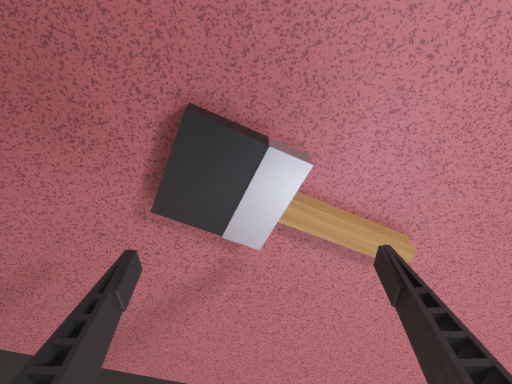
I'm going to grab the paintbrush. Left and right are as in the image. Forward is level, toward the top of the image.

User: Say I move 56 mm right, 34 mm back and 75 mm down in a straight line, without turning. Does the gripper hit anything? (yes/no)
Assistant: yes
